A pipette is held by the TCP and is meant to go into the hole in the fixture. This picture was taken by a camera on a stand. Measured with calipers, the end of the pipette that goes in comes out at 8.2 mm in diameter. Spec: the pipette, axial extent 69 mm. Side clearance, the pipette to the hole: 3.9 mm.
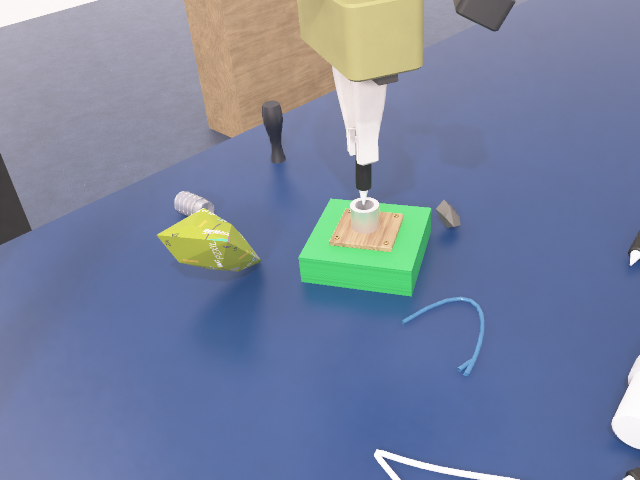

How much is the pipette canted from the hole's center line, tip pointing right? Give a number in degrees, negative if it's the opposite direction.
-3
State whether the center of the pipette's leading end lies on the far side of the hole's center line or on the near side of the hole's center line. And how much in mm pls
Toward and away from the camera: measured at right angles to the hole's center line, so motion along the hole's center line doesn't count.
1.4 mm to the near side
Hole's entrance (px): (364, 204)
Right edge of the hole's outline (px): (374, 204)
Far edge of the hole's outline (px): (364, 199)
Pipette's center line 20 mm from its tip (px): (363, 182)
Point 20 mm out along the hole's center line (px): (363, 183)
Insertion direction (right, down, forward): [0.08, 0.82, 0.57]
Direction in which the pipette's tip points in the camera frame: [0.04, 0.81, 0.58]
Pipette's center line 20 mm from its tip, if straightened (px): (362, 182)
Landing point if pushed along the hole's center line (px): (363, 205)
